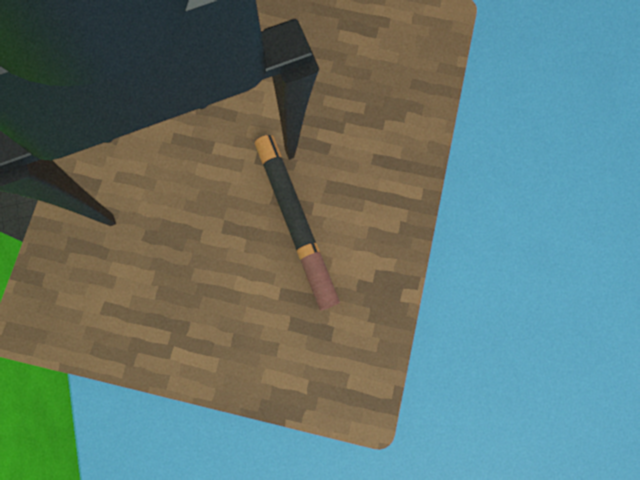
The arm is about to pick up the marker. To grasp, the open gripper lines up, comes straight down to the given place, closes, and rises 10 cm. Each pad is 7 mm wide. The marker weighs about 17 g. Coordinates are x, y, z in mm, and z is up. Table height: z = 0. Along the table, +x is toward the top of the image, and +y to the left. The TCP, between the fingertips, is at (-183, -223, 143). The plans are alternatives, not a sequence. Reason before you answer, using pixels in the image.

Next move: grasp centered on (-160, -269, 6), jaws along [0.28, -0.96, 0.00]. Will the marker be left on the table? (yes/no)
Open fingertips: (239, 233) and (358, 200)
Their height above the table: 6 mm
Way in: clear.
The fingers overlap it by 10 mm from their tips.
Width at the pads: 16 mm
Once gripped, the pads press on it head-on.
Weight: about 17 g
Center of mass: (296, 220), 3 mm horizontally from the middle of where it's gripped
The pads can hold that.
Answer: no

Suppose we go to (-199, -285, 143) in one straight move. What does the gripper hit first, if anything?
Path of the gripper's tip: (202, 186) to (320, 215)
Height above the table: 143 mm to 143 mm
Nothing is in the way.
Answer: Nothing

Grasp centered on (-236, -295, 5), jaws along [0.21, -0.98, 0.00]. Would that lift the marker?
Open fingertips: (271, 329) and (396, 302)
Their height above the table: 5 mm
Way in: clear.
Between the pads: nothing. They close 3 mm to the side of it.
Answer: No

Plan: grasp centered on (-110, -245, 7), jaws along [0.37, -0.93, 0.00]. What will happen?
Open fingertips: (212, 176) and (325, 134)
Their height above the table: 7 mm
Way in: clear.
The fingers overlap it by 9 mm from their tips.
Width at the pads: 15 mm
Once gripped, the pads press on it head-on.
Weight: about 17 g
Center of mass: (296, 220), 58 mm horizontally from the middle of where it's gripped
The pads can hold that.
Answer: It's held firmly, and lifts cleanly.

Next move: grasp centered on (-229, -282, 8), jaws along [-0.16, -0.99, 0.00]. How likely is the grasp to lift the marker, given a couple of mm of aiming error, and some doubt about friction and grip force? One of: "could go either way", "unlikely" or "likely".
Open fingertips: (254, 297) and (380, 317)
Their height above the table: 8 mm
Way in: clear.
The fingers overlap it by 9 mm from their tips.
They meet a corner or a slope.
That's too steep for friction to hold.
Answer: unlikely

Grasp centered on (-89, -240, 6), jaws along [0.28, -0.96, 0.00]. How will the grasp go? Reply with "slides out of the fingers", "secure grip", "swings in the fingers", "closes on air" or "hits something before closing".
Open fingertips: (205, 145) and (320, 115)
Their height above the table: 6 mm
Way in: clear.
Between the pads: nothing. They close 5 mm to the side of it.
Answer: closes on air
